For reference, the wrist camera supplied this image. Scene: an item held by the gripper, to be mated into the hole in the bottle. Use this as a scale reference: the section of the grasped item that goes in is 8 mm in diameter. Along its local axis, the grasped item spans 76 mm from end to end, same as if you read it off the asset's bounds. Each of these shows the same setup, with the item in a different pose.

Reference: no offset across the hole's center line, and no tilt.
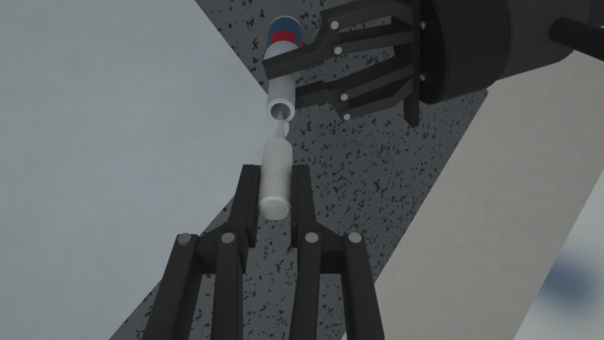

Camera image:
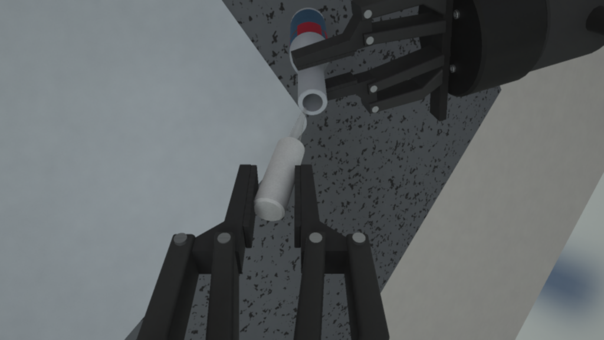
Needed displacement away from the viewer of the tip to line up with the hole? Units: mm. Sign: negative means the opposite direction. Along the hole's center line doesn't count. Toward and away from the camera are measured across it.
-2.9
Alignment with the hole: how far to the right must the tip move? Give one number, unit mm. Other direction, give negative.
4.3
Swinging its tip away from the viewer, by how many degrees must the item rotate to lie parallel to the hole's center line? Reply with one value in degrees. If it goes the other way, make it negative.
3
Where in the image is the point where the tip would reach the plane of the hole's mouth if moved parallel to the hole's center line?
(305, 107)
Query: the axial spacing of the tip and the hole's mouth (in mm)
0.9 mm

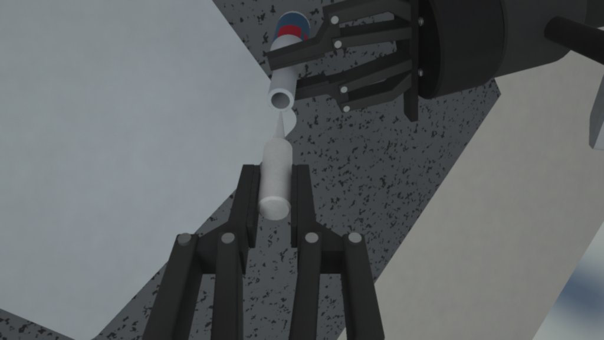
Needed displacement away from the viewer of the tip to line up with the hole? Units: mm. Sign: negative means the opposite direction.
2.0
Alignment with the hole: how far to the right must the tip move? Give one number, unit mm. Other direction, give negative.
-1.2
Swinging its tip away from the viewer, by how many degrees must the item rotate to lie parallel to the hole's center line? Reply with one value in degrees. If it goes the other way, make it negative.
-1
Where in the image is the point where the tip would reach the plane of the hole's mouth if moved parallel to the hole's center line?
(282, 98)
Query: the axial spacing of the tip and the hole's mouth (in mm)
15.7 mm

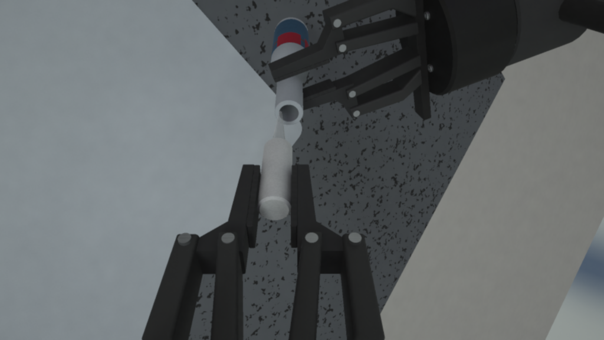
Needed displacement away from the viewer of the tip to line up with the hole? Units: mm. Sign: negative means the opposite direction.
1.4
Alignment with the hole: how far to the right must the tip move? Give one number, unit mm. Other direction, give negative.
4.7
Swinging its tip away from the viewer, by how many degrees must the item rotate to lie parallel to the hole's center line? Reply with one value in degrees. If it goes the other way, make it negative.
0
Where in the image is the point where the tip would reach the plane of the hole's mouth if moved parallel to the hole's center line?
(280, 110)
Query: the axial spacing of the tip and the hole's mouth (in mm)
1.6 mm
